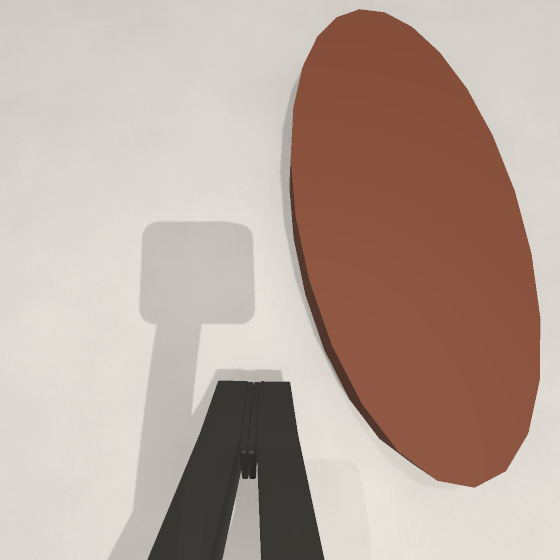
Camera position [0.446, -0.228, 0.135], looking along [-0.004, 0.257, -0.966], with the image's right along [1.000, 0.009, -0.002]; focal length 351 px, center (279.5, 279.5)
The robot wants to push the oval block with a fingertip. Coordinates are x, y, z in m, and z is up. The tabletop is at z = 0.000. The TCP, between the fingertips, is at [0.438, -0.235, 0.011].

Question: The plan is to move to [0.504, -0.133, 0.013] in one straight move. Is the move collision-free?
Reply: No

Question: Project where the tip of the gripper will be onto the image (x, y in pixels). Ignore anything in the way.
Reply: [425, 131]

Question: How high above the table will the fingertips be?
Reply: 0.013 m

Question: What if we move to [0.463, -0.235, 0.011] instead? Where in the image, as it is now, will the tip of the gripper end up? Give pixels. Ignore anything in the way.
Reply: [331, 395]

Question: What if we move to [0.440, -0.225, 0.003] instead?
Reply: [264, 363]
